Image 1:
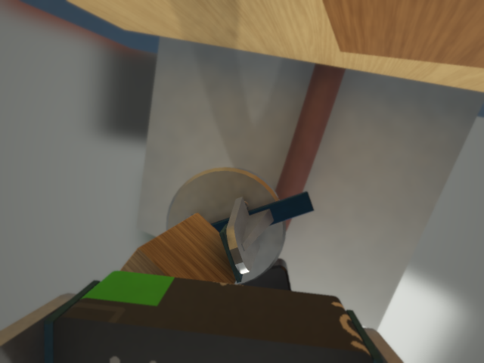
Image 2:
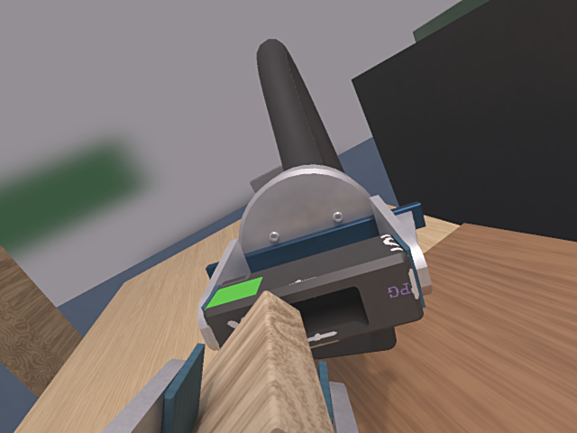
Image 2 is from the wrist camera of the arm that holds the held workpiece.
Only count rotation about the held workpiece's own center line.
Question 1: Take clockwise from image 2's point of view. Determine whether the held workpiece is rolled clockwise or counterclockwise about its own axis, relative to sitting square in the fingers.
Clockwise
